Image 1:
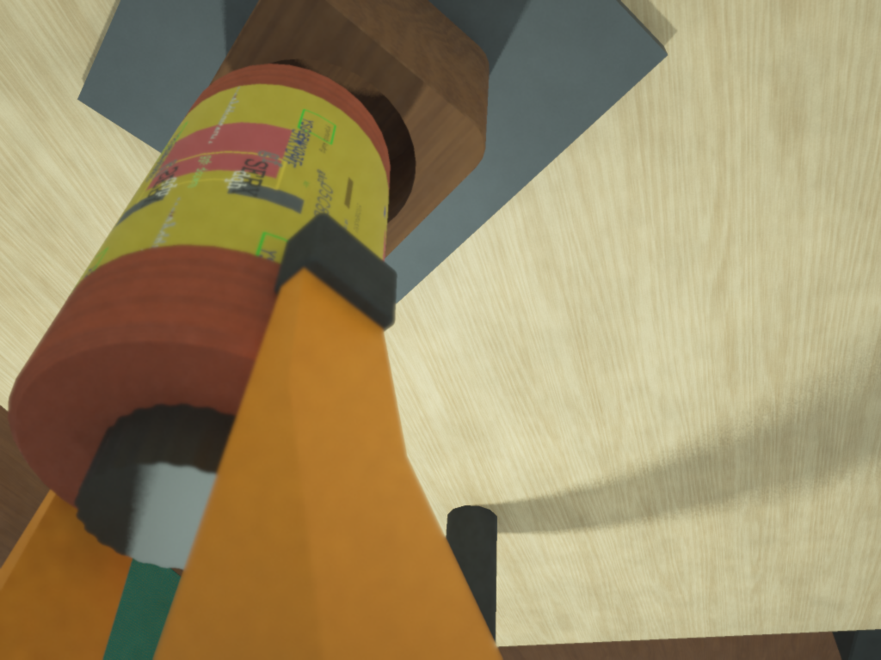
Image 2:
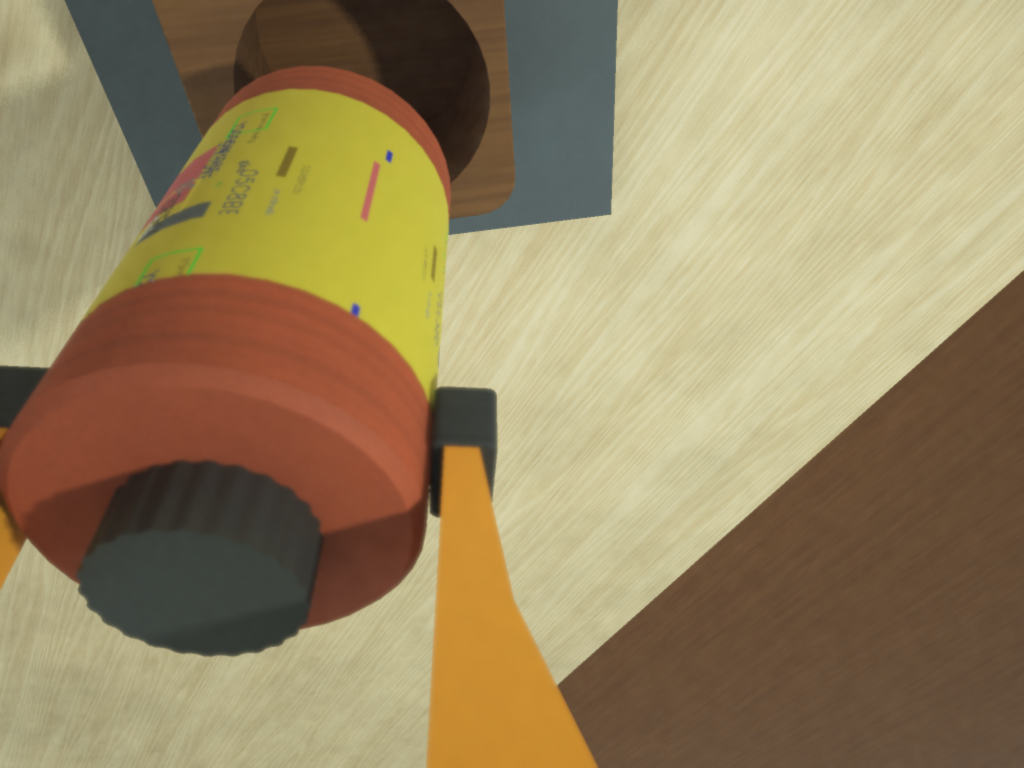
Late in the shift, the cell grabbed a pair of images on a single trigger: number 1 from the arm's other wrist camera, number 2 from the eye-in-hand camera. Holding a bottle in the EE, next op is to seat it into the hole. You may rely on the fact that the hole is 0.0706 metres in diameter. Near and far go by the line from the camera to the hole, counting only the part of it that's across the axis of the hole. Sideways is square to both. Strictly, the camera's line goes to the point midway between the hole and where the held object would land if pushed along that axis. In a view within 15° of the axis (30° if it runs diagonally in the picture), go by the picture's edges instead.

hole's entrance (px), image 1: [316, 159]
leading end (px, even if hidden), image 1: [289, 164]
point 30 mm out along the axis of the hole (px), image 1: [296, 206]
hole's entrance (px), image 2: [365, 100]
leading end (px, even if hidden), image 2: [332, 184]
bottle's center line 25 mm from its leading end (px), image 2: [316, 233]
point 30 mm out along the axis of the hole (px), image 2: [364, 149]
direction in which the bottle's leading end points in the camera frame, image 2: [-0.03, -0.66, 0.75]
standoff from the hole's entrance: 28 mm
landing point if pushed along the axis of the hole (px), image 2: [336, 136]
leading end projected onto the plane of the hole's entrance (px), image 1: [308, 122]

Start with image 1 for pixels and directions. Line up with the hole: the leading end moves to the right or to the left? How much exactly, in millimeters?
7 mm right

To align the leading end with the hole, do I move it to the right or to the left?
right

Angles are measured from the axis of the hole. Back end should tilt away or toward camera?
away

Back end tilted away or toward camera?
toward

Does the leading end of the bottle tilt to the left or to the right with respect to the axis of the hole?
left

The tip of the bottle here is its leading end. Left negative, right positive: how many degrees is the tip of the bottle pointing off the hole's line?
-4°

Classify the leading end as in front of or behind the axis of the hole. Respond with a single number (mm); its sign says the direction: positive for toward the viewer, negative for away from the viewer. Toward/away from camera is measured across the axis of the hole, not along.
12
